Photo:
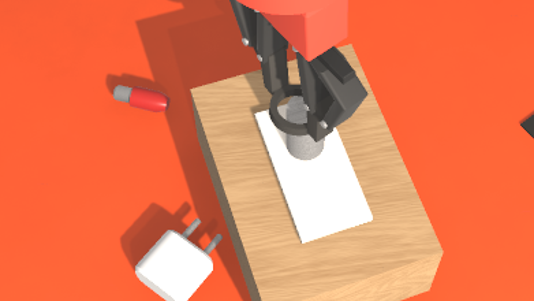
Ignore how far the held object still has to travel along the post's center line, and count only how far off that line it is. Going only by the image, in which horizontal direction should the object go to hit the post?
Rightward
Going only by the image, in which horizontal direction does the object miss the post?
Leftward
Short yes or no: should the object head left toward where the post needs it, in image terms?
No
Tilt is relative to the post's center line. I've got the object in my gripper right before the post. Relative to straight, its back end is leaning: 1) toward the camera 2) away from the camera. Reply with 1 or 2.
2
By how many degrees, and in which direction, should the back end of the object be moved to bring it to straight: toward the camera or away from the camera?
7.4°, toward the camera
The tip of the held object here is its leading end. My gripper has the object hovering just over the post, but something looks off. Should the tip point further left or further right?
Further right.
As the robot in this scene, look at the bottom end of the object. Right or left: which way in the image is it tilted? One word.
left
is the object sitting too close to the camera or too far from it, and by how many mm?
too close to the camera, 4.0 mm
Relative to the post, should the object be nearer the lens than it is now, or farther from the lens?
Farther
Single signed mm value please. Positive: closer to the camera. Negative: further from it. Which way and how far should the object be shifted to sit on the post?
-4.0
